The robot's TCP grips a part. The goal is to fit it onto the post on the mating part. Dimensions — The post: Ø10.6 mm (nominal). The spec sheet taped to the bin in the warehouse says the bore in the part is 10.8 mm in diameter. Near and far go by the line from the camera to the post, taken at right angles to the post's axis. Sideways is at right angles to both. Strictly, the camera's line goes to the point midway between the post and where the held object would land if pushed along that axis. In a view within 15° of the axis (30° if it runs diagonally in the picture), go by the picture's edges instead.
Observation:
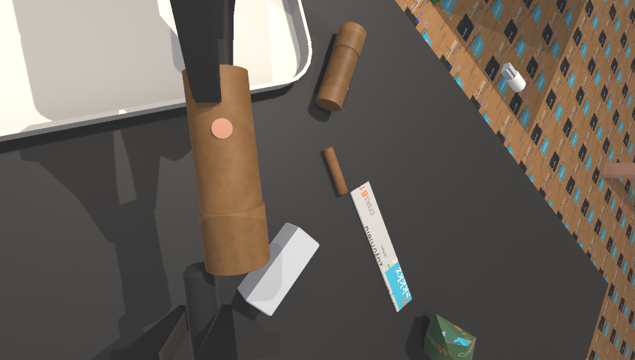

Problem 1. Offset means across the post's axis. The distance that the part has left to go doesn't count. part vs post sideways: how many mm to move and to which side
13 mm, left

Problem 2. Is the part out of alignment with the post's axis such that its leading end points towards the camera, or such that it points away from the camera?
towards

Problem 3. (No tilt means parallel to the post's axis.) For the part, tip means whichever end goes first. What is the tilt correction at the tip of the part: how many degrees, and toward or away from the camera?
4° away from the camera

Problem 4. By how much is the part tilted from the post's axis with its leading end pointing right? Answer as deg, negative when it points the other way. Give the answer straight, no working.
1

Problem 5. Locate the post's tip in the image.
[198, 267]

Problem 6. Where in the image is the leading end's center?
[238, 262]

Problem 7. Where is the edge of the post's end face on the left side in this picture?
[185, 269]

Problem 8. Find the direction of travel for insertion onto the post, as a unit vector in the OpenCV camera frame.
[0.04, 0.98, 0.18]

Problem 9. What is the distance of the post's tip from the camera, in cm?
11.7 cm

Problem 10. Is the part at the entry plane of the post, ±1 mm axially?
yes

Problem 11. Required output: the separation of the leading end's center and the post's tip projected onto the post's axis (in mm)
1 mm

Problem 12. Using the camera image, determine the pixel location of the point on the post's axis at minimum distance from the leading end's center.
[197, 264]

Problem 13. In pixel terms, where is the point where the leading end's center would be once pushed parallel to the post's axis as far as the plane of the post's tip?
[239, 264]

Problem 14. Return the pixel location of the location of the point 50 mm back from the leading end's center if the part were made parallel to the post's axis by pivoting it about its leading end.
[225, 114]
